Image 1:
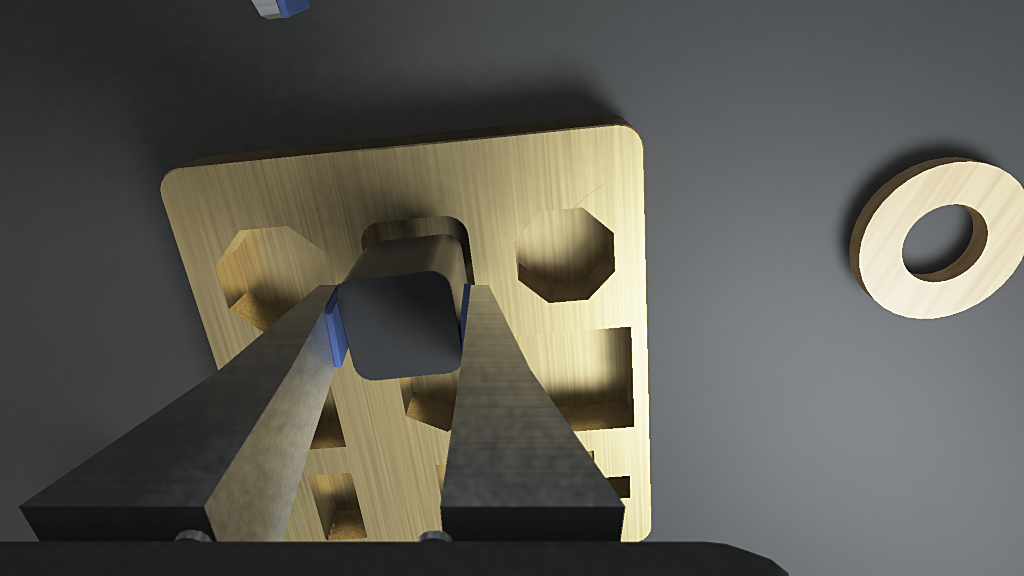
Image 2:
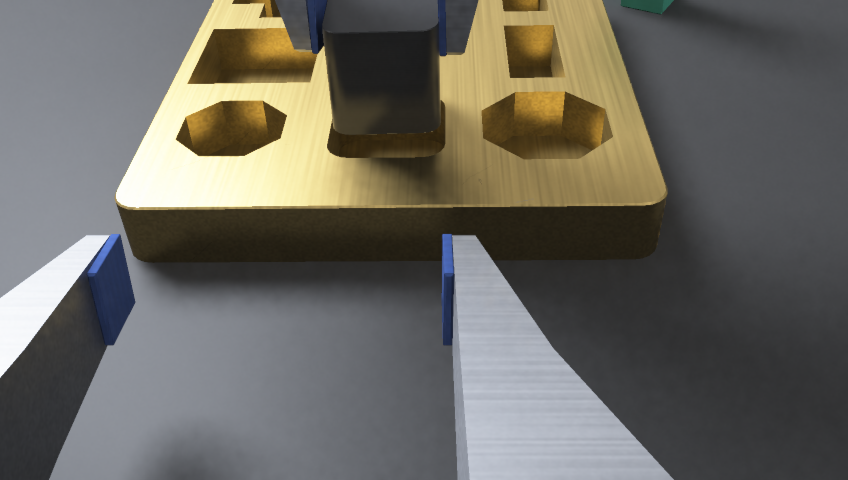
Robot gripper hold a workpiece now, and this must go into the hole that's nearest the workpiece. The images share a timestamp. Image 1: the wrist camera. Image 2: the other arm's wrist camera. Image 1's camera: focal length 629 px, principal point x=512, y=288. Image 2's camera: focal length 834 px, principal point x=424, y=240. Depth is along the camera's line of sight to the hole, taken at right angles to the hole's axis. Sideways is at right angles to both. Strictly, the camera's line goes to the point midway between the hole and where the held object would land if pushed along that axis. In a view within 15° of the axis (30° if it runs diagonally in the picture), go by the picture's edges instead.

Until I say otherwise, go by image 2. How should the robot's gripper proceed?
Shift the workpiece 3 mm towards the camera. Then guide it straight in.
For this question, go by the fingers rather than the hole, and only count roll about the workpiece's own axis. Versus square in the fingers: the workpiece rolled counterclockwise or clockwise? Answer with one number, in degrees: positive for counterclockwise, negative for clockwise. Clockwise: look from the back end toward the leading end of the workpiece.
+7
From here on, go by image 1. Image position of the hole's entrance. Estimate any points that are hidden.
x=419, y=270
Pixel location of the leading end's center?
x=418, y=283
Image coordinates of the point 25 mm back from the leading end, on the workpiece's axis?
x=403, y=321
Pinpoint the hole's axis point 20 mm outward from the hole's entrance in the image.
x=408, y=297
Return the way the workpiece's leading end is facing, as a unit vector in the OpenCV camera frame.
[0.02, -0.39, 0.92]
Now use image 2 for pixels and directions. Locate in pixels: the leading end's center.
x=388, y=106
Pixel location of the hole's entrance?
x=387, y=125
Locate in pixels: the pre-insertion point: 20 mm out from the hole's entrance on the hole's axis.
x=383, y=59
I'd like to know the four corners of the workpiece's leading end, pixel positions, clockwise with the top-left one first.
x=339, y=81, x=439, y=79, x=441, y=133, x=331, y=135
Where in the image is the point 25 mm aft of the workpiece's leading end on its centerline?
x=382, y=21
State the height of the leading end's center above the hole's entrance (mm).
5 mm
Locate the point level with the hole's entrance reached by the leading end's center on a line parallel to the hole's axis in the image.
x=388, y=120
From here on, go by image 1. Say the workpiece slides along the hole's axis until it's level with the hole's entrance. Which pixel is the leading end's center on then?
x=420, y=278
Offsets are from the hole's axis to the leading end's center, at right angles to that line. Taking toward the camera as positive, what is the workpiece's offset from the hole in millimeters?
-2 mm
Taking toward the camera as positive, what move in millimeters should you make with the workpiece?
2 mm
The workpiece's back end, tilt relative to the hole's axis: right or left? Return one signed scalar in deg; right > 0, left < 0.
0
